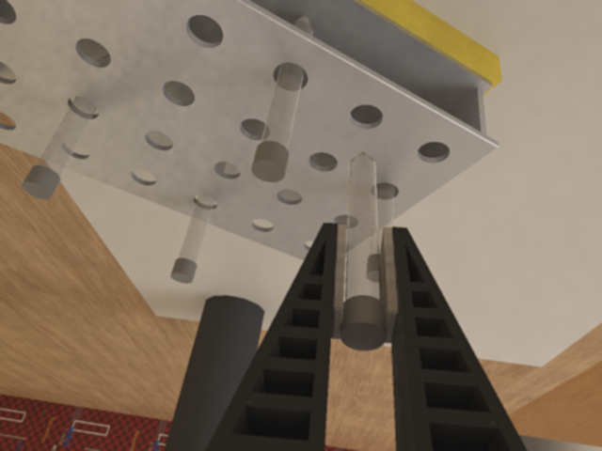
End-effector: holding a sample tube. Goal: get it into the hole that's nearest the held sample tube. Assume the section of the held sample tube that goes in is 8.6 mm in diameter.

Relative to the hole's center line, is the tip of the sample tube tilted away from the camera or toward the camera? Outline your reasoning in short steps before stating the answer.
If it were straight, the sample tube would be seen about 48° from end-on
It's seen about 31° from end-on
Its back end leans 48 - 31 = 17° toward the camera, so its tip points away from the camera
Final answer: away
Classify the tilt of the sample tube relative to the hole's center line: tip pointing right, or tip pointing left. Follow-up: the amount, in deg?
left, 3°
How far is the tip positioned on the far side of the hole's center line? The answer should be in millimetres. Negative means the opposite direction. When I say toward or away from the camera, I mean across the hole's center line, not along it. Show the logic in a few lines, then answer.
Tip at [362, 153], hole at [366, 117]
Gap along the axis ≈ 20.1 mm
Pushed straight in, it lands at [366, 113]
Its miss has a component of 4.1 px toward the camera
Scale that way ≈ 2.0 px/mm
Offset = 4.1 / 2.0 = 2.0 mm
Final answer: -2.0
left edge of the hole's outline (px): [349, 115]
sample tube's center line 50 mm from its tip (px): [362, 252]
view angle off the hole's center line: 44°
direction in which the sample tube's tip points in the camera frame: [0.09, -0.64, 0.76]
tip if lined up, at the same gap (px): [362, 157]
